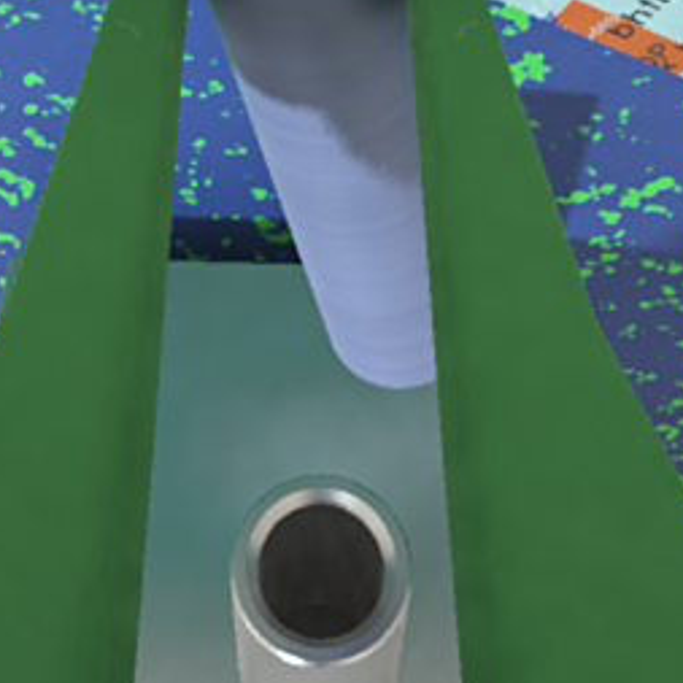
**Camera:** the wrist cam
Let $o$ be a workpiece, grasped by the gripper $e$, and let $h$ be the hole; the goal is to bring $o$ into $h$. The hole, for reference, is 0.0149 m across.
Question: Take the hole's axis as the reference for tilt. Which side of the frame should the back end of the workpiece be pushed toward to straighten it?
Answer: Right
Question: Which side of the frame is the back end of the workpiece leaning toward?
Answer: Left
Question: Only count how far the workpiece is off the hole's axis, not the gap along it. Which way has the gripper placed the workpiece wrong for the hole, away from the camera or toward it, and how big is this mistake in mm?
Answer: Away from the camera, 8 mm.
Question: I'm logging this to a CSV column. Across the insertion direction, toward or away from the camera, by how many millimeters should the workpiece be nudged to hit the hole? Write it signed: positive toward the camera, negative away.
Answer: 8
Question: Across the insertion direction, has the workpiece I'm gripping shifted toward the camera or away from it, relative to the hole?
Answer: It has shifted away from the camera.
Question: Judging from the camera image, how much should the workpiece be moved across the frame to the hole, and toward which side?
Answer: 7 mm toward the left
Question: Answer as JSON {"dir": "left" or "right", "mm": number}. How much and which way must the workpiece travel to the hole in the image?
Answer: {"dir": "left", "mm": 7}
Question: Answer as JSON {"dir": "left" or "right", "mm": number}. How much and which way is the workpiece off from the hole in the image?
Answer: {"dir": "right", "mm": 7}
